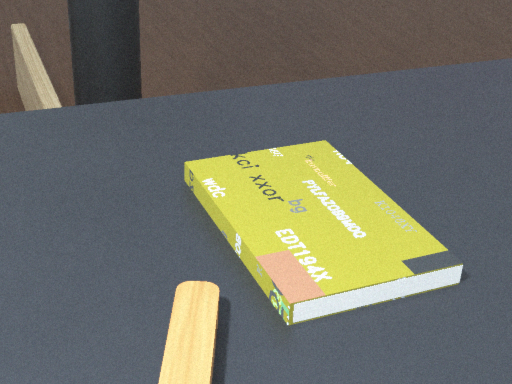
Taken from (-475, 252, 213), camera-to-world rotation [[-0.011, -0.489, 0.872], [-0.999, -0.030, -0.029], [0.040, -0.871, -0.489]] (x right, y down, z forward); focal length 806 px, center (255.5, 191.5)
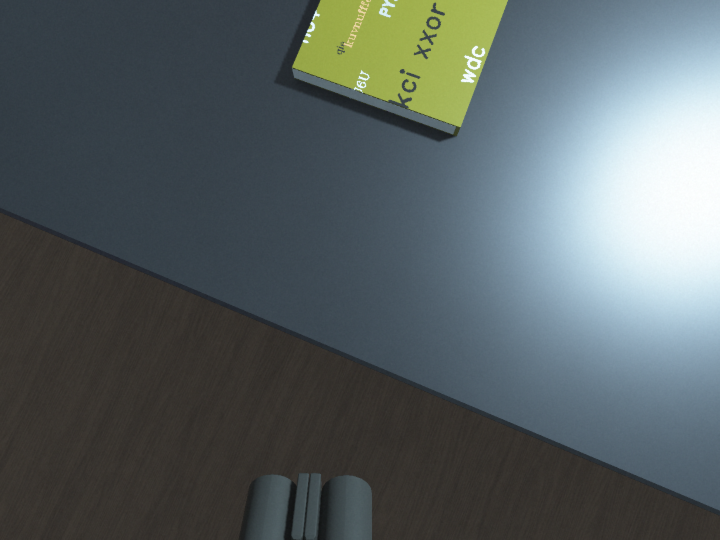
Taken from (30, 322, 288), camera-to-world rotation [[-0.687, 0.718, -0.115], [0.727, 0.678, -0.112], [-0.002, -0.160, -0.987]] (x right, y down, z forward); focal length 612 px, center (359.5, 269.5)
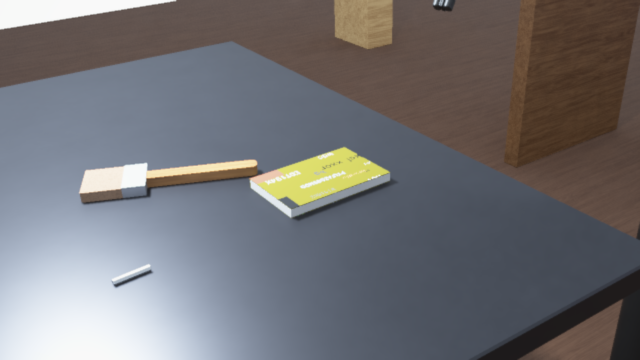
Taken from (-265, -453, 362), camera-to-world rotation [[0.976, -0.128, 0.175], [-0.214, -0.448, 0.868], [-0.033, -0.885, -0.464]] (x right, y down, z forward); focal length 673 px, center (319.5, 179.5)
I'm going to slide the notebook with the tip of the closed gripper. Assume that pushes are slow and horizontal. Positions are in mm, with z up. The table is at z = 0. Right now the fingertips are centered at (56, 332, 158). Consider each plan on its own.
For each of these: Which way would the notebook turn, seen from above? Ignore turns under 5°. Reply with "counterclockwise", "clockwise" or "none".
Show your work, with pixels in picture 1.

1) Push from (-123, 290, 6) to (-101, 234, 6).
Center of mass: (309, 217)
Path: (156, 205) to (267, 187)
Looking along the push, its line passes 35 mm left of the center of mass.
Pushing on the left turns it clockwise.
Answer: clockwise

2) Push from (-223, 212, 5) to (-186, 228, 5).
Center of mass: (309, 217)
Path: (327, 339) to (285, 284)
Looking along the push, its line passes 35 mm left of the center of mass.
Pushing on the left turns it clockwise.
Answer: clockwise

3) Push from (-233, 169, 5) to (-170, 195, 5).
Center of mass: (309, 217)
Path: (439, 358) to (354, 266)
Looking along the push, its line passes 1 mm right of the center of mass.
That leaves almost no lever to turn it.
Answer: none
